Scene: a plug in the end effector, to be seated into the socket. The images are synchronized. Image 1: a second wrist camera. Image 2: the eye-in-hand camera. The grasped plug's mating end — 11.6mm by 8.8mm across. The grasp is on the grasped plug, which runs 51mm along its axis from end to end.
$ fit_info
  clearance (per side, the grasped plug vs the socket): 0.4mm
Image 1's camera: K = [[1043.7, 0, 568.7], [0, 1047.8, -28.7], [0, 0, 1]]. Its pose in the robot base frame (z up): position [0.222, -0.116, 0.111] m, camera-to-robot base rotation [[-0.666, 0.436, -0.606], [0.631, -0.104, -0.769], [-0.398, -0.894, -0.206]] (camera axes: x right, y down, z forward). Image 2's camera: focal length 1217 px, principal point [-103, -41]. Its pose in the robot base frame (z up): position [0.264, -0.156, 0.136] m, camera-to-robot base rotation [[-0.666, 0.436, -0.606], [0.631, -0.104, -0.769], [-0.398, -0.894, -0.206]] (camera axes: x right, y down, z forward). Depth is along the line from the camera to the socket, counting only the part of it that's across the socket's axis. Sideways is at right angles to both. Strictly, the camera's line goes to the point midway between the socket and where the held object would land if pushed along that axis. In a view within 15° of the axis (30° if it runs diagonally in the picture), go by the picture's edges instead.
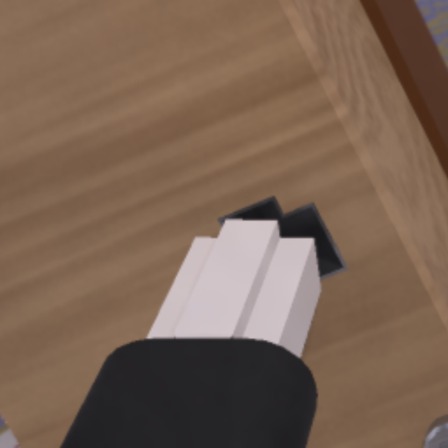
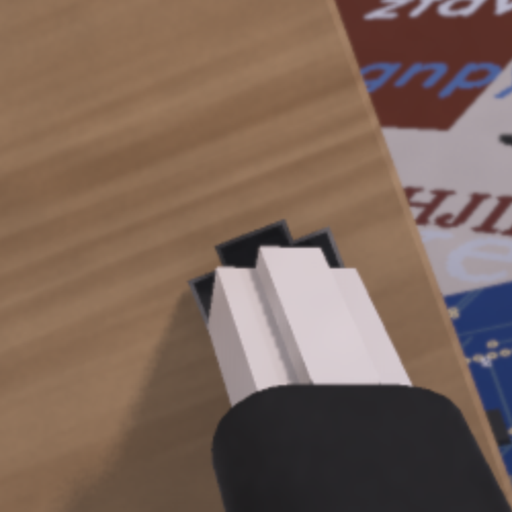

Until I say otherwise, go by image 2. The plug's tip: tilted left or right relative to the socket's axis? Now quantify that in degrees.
right, 7°

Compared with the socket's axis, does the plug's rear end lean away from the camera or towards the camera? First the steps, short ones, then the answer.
If it were straight, the plug would be seen about 33° from end-on
It's seen about 45° from end-on
Its rear end leans 45 - 33 = 12° away from the camera, so its tip points towards the camera
Final answer: away

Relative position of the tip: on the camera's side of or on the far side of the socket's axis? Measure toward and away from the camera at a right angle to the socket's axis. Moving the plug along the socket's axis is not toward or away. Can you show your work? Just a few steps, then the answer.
Image 2: tip at [279, 296], socket at [273, 292]
Image 1: tip at [259, 262], socket at [273, 258]
Let g be the gap along the axis, d the offset away from image 2's camera, and s the offset to the right in image 2
s ≈ 0.3 mm
In image 2 it looks 0.5 mm out along the axis: 0.54 g + 0.84 d = 0.5
In image 1 it looks -1.1 mm across the axis (right is positive): 0.88 d + 0.47 s = -1.1
Solving: g = 3.1 mm, d = -1.4 mm
Final answer: camera's side

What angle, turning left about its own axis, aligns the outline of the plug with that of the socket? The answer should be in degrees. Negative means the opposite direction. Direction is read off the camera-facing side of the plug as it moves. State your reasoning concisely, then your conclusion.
Across its tip, its midline runs from [211, 295] to [348, 296]
Matched to the socket, that would run from [214, 316] to [346, 275]
So it's rolled about 23° right
Final answer: 23
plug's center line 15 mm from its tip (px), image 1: [212, 383]
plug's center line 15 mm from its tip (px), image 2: [334, 437]
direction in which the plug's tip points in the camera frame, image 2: [0.01, -0.45, 0.89]
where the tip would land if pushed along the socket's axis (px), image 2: [269, 278]
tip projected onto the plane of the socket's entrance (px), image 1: [268, 247]
